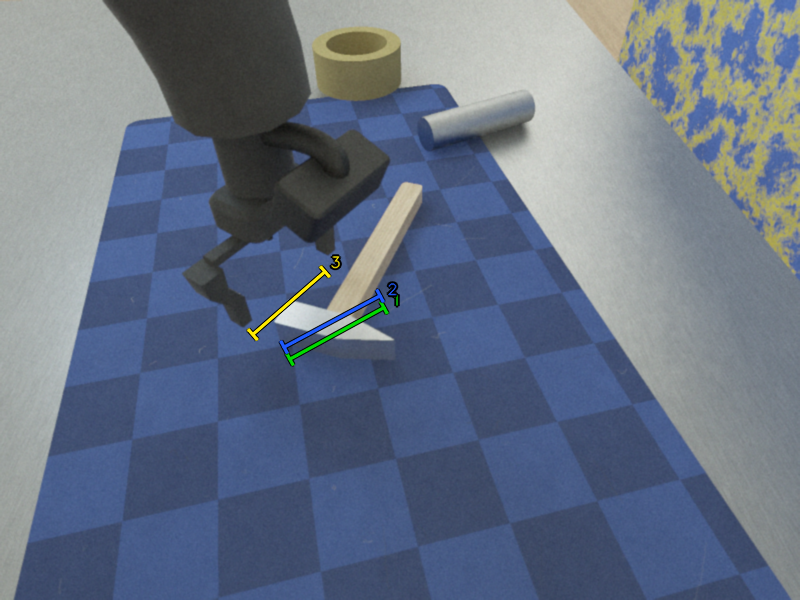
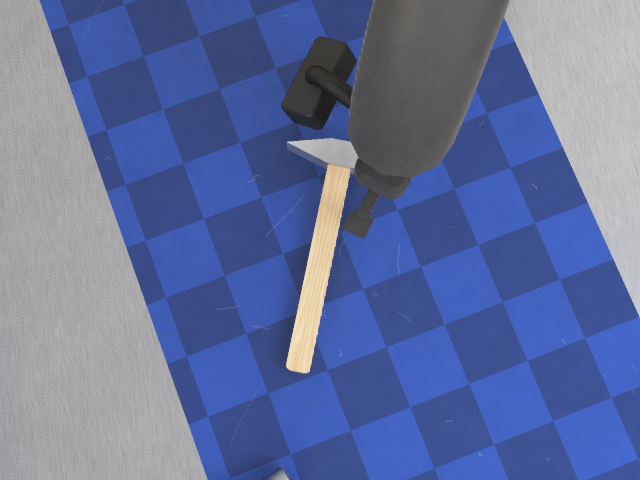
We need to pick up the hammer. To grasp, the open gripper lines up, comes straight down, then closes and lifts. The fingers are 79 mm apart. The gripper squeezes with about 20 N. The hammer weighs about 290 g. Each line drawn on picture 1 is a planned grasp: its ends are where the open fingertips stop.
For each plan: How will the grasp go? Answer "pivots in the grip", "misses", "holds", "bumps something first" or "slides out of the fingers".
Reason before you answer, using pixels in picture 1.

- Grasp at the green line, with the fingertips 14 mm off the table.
Open fingertips: [289, 359] and [383, 307]
Way in: clear.
The fingers overlap it by 8 mm from their tips.
Width at the pads: 31 mm
Once gripped, the pads press on it about 10° from head-on.
Weight: about 290 g
Center of mass: [334, 321], 14 mm horizontally from the middle of where it's gripped
The pads can hold that.
Answer: holds
